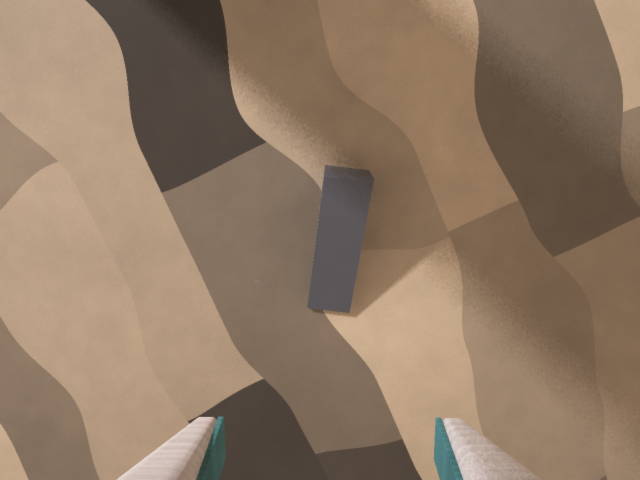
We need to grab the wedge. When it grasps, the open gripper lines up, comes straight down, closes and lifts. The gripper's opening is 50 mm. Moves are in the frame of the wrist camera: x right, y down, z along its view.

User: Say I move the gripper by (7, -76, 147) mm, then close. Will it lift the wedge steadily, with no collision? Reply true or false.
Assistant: true

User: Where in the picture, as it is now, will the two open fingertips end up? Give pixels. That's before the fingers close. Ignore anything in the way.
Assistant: (287, 181) and (388, 181)

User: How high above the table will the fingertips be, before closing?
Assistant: 5 mm

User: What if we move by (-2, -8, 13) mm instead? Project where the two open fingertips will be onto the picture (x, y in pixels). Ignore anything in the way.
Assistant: (226, 389) and (416, 390)

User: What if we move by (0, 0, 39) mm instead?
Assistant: (246, 393) and (408, 393)
